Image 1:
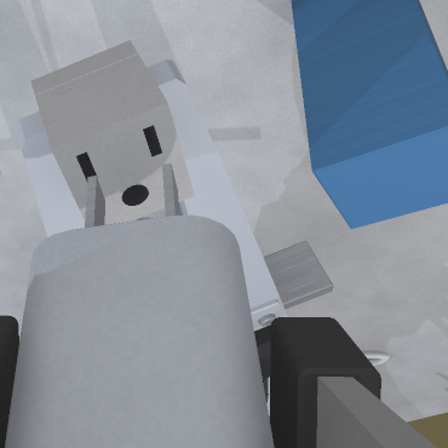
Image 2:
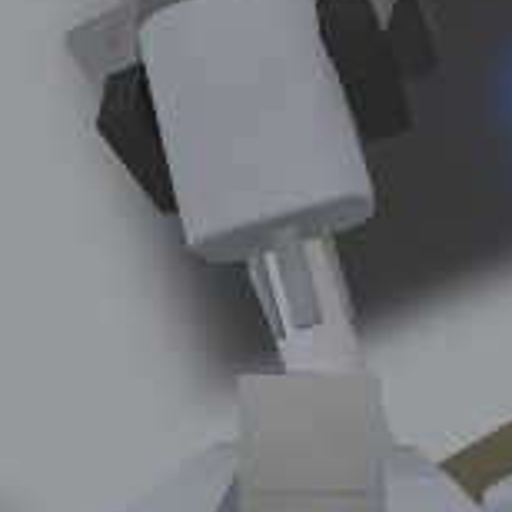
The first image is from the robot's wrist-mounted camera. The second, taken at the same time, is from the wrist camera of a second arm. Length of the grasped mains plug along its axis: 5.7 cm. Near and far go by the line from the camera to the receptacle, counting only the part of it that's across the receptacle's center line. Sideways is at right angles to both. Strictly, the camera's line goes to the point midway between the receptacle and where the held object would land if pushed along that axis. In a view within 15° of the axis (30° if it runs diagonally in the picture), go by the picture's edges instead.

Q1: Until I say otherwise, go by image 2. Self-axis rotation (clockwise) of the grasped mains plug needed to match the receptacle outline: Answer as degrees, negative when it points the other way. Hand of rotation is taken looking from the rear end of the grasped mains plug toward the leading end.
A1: -2

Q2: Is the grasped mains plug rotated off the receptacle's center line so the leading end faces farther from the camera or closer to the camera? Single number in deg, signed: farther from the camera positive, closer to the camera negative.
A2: -1

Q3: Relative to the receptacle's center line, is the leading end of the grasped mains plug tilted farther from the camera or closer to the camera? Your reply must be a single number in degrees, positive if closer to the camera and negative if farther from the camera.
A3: 1
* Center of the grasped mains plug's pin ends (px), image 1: (139, 202)
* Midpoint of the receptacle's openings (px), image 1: (127, 174)
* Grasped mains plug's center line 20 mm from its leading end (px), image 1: (141, 297)
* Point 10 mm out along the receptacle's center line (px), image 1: (143, 210)
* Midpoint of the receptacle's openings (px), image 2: (313, 374)
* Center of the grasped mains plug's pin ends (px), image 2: (313, 328)
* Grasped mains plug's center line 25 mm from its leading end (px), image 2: (274, 185)
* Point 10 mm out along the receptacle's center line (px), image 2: (313, 313)
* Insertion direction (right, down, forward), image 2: [0.00, 1.00, -0.03]
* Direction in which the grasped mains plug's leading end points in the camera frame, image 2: [0.27, 0.96, -0.04]
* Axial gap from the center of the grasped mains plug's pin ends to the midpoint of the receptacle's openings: 8 mm
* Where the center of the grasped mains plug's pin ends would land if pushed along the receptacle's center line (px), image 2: (312, 374)
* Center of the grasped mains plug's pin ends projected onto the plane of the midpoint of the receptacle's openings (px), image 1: (127, 175)
